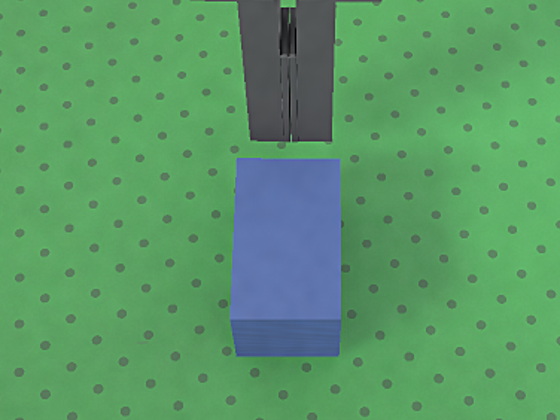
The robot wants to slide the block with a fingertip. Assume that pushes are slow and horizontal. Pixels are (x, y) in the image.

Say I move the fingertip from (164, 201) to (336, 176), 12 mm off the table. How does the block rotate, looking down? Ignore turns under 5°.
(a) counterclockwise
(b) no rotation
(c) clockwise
c
